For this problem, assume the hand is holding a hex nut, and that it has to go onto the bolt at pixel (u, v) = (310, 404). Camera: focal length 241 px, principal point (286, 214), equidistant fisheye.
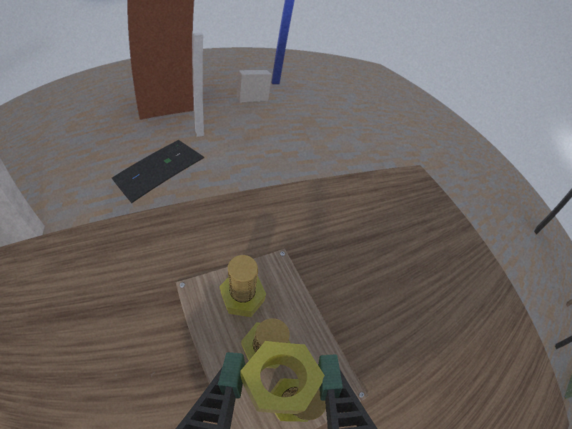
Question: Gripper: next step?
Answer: Tilt the hex nut's tail end 12° down in the image, pivoting on its leading end. Move the hex nut 18.6 mm right and 12.8 mm down in the image. Then push it straight on.
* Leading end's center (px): (278, 382)
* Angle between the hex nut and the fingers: 72°
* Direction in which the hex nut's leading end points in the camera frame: [-0.17, 0.78, 0.61]
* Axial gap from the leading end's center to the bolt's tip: 11.6 mm
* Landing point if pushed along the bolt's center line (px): (275, 382)
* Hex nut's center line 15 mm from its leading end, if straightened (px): (283, 382)
